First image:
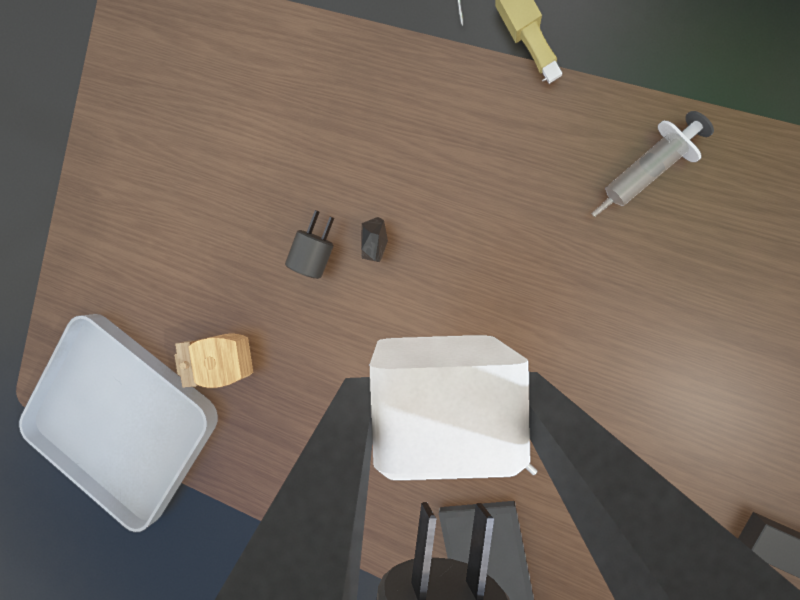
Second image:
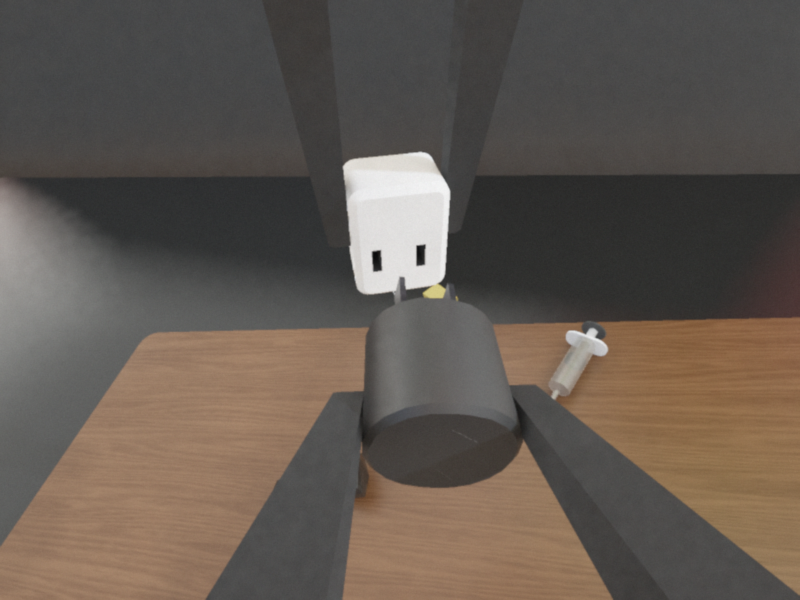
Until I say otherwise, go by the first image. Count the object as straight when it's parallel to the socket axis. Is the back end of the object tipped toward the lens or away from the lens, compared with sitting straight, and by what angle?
Toward the lens, 2°
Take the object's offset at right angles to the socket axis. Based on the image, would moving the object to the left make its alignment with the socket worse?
No
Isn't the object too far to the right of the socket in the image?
Yes
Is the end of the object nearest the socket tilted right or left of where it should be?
right
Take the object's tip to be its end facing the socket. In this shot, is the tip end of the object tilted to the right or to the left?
It's tilted to the right.
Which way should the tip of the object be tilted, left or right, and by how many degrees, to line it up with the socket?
Left, 9 degrees
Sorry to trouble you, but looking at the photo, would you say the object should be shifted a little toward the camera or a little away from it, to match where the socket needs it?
away
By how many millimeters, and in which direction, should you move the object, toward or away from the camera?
0.8 mm away from the camera
